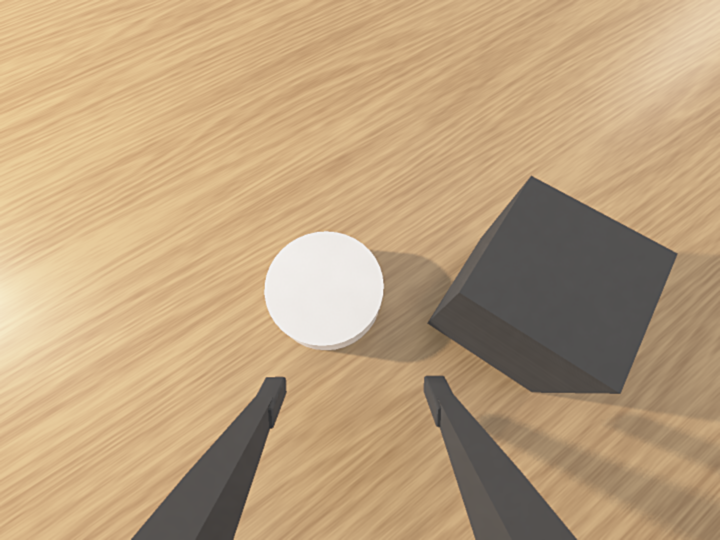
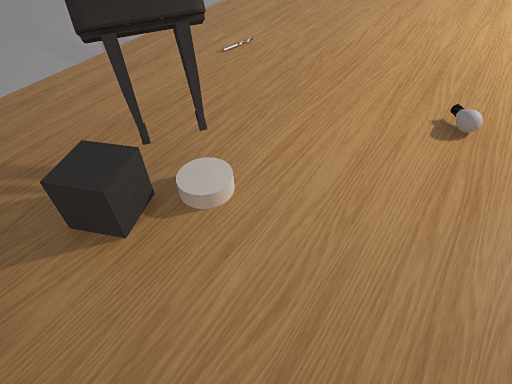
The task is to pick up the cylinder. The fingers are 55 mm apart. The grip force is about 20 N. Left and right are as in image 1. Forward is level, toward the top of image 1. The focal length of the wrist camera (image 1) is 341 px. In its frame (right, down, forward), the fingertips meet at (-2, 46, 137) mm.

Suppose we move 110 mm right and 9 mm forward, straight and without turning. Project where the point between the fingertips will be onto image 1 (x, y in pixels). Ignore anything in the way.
(620, 360)

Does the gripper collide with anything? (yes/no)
yes

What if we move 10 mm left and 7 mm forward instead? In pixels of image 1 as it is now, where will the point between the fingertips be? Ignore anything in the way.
(331, 365)

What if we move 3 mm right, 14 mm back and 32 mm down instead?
(361, 417)

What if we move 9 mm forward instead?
(355, 361)

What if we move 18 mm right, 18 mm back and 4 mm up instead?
(402, 433)

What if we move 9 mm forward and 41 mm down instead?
(355, 368)

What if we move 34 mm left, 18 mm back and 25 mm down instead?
(279, 428)
